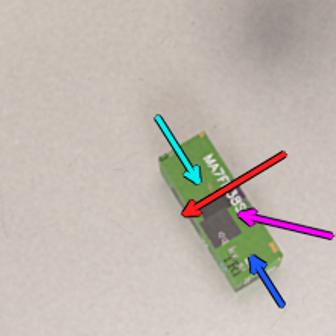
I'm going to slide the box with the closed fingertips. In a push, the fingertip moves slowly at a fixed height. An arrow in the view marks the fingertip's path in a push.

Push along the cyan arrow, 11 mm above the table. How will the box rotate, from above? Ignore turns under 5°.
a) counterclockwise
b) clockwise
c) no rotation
c
